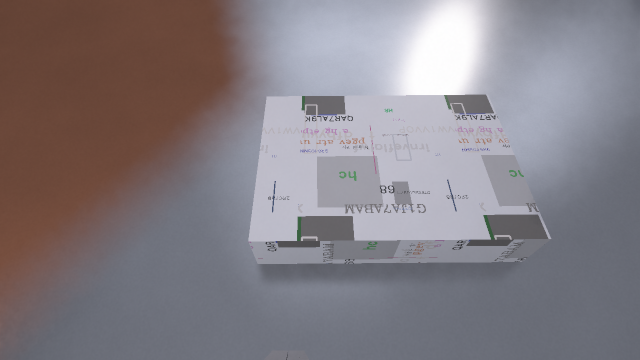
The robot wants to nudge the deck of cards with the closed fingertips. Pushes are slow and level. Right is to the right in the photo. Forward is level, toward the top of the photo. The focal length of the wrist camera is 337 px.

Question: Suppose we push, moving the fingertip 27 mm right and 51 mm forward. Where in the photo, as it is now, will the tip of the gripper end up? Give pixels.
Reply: (368, 207)

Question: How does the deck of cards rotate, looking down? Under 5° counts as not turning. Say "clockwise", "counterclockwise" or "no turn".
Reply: no turn
